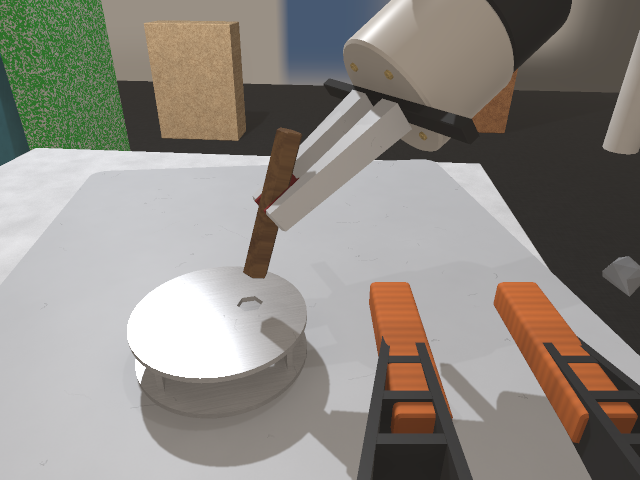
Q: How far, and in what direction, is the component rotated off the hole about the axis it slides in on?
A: 9.3 degrees counterclockwise
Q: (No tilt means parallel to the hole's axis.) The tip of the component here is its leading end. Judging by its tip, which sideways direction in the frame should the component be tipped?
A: Right
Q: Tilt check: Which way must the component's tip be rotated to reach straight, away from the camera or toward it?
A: The tip must be rotated 6.8° away from the camera.
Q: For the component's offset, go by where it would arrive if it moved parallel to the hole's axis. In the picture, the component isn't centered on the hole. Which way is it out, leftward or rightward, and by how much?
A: Rightward, 3.9 mm
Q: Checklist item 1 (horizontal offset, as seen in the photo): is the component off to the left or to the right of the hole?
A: Right
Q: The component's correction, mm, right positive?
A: -3.9 mm
